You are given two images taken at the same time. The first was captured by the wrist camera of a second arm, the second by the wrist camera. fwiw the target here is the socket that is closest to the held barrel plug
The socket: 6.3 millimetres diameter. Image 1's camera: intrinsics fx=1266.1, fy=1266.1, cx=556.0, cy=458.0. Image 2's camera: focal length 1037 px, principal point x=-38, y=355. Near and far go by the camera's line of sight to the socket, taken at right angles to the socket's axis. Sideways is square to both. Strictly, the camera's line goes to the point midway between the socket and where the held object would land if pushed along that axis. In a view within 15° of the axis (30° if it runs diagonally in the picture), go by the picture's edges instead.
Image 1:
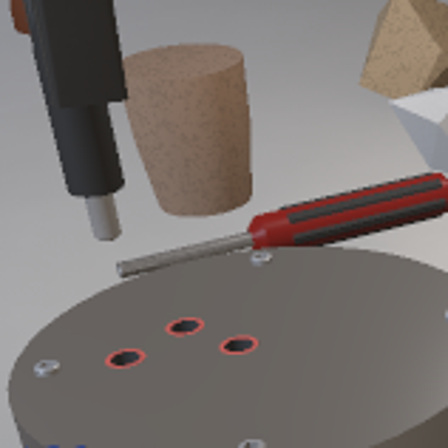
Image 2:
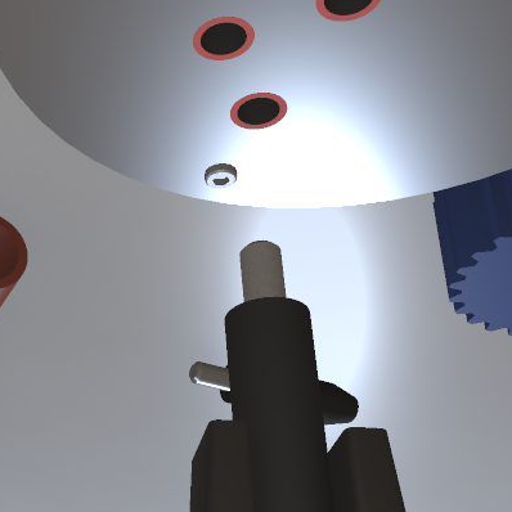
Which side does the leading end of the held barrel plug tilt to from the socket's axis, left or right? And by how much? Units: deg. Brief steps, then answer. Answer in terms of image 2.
Leading end at x=259, y=247
30 mm back along its center line: x=280, y=450
If it were straight, that would be at x=274, y=450
The difference has a component of 5.8 px right
At about 8.36 px/mm, that's 5.8 / 8.36 = 0.7 mm
Its rear end leans asin(0.7 / 30) = 1° that way, so its leading end points left
Answer: 1 deg left

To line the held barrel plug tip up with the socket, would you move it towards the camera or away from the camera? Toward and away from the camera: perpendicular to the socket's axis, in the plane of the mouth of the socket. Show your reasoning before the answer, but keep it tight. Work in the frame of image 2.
Image 2: leading end at x=259, y=247, socket at x=258, y=111
Image 1: leading end at x=108, y=237, socket at x=125, y=358
Let g be the gap along the axis, d the offset away from image 2's camera, and s the offset to the right in image 2
s ≈ -1.3 mm
In image 2 it looks 18.4 mm out along the axis: 0.77 g + 0.64 d = 18.4
In image 1 it looks 2.4 mm across the axis (right is positive): -0.94 d + 0.35 s = 2.4
Solving: g = 26.4 mm, d = -3.0 mm
Answer: Away
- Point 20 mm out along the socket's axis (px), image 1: x=104, y=272
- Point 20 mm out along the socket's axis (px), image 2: x=267, y=221
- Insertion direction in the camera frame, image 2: [0.07, -0.89, 0.45]
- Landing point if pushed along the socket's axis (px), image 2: x=248, y=98
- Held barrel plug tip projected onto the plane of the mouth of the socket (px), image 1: x=136, y=351
